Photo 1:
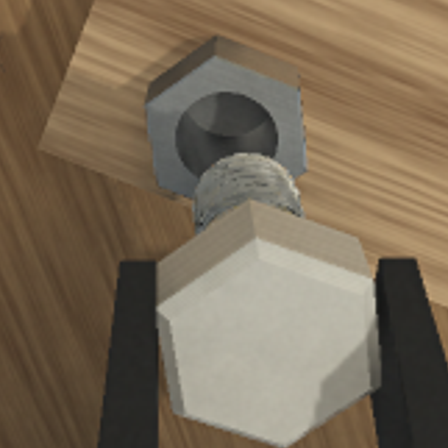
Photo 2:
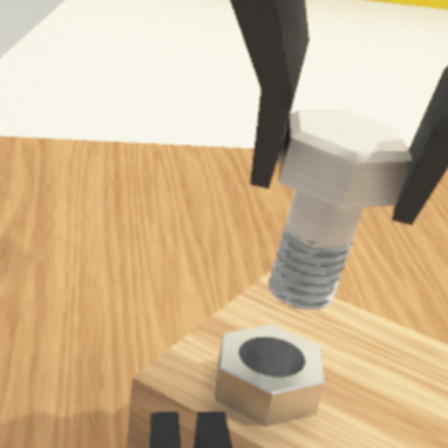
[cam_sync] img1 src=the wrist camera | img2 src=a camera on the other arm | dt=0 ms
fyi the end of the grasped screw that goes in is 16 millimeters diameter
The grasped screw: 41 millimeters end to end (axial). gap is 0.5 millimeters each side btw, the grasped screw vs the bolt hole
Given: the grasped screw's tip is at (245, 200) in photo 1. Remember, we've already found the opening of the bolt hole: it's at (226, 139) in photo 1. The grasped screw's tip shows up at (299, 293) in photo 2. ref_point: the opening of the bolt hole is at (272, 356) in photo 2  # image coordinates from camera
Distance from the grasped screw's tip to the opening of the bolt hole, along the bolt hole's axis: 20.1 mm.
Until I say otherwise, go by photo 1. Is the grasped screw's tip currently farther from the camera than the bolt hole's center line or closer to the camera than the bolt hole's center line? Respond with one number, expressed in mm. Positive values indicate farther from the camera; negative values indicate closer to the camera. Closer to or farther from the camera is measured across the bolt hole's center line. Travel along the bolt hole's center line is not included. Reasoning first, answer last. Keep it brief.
Photo 1: tip at (245, 200), bolt hole at (226, 139)
Photo 2: tip at (299, 293), bolt hole at (272, 356)
Let g be the gap along the axis, d the offset away from photo 1's camera, and s the offset to the right in photo 1
s ≈ 3.4 mm
In photo 1 it looks 8.8 mm out along the axis: 0.41 g + 0.91 d - 0.02 s = 8.8
In photo 2 it looks 15.9 mm out along the axis: 0.81 g - 0.59 d - 0.02 s = 15.9
Solving: g = 20.2 mm, d = 0.6 mm
Answer: 0.6
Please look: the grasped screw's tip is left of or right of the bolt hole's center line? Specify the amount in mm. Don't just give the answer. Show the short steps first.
Tip at (245, 200), bolt hole at (226, 139)
Gap along the axis ≈ 20.1 mm
Pushed straight in, it lands at (246, 144)
Its miss has a component of 20.4 px right
Scale that way ≈ 6.09 px/mm
Offset = 20.4 / 6.09 = 3.3 mm
Answer: Right, 3.3 mm
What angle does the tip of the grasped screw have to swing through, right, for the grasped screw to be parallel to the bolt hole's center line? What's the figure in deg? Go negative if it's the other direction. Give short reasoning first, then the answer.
Tip at (245, 200)
30 mm back along its center line: (263, 304)
If it were straight, that would be at (243, 310)
The difference has a component of 19.5 px right
At about 8.11 px/mm, that's 19.5 / 8.11 = 2.4 mm
Its rear end leans asin(2.4 / 30) = 5° that way, so its tip points left
Answer: 5
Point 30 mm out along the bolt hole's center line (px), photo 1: (221, 227)
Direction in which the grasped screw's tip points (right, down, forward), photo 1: [-0.01, -0.37, 0.93]
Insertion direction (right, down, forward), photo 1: [0.07, -0.40, 0.91]
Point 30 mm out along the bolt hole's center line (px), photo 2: (292, 253)
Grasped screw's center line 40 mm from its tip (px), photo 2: (349, 135)
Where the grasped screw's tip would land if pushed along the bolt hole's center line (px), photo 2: (284, 360)
